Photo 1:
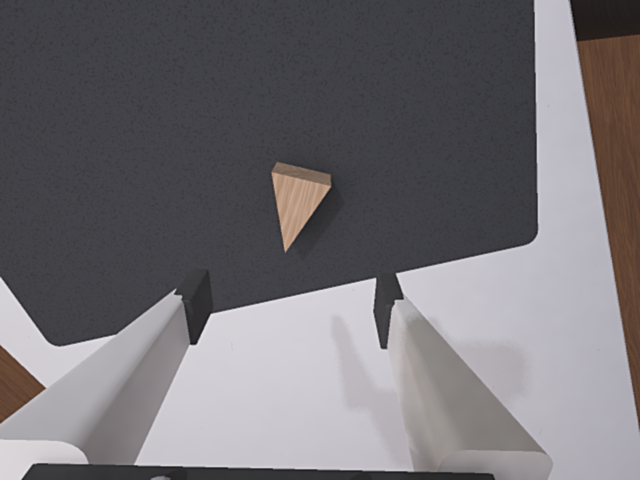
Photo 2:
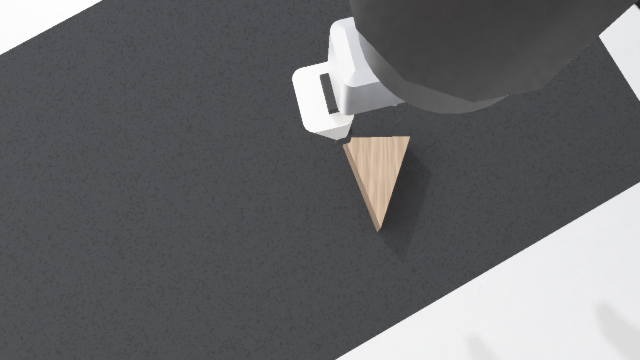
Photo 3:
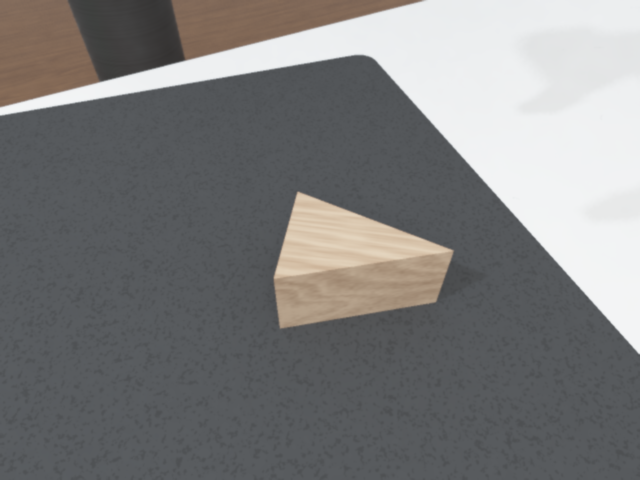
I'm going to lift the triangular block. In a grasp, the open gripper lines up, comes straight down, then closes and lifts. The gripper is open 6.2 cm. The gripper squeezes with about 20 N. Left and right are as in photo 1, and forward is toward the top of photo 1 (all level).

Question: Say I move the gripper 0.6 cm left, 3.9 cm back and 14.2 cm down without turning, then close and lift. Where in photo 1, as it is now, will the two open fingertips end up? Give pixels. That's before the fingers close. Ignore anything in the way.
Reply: (261, 233) and (341, 235)

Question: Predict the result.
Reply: It's held firmly, and lifts cleanly.

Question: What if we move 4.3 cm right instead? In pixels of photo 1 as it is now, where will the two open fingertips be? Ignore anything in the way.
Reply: (324, 290) and (487, 293)

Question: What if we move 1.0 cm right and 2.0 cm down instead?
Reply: (247, 264) and (391, 267)

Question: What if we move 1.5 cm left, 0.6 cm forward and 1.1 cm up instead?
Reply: (156, 291) and (336, 295)
